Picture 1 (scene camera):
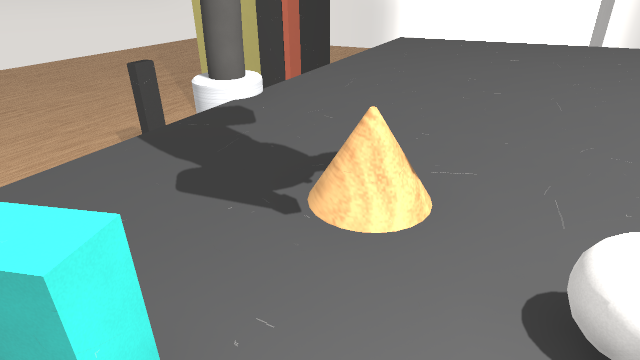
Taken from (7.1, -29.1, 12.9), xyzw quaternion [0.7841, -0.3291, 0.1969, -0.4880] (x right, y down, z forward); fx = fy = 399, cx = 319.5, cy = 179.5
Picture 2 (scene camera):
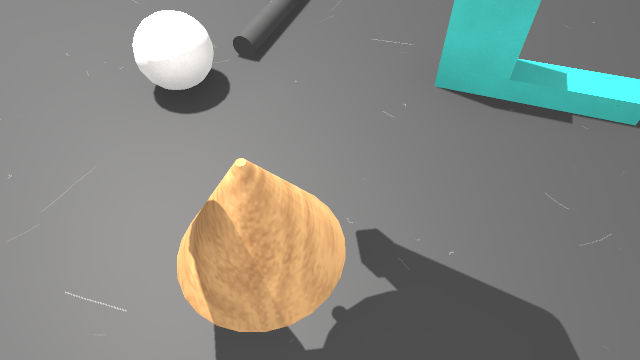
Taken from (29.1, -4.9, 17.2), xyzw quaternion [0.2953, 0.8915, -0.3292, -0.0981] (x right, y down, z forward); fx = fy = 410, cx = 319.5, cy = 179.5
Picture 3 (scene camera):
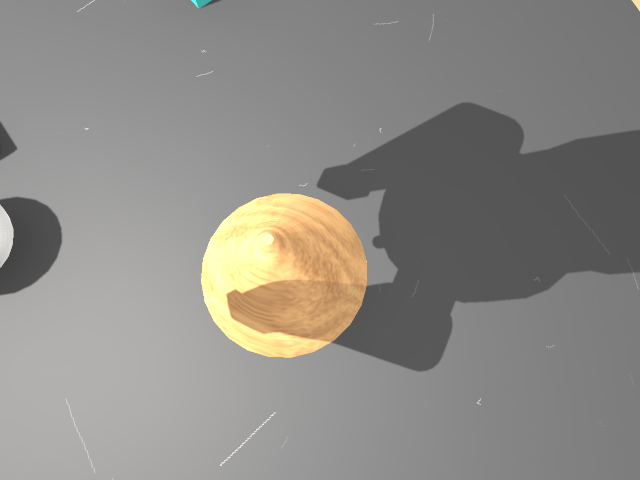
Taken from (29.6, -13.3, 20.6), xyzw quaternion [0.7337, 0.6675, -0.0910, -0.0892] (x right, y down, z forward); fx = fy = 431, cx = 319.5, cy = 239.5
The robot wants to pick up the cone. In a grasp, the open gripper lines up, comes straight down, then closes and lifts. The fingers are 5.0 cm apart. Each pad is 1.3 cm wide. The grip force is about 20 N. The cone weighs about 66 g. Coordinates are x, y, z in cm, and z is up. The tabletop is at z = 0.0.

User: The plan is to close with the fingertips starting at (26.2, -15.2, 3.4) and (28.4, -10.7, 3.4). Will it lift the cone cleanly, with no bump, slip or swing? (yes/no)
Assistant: no
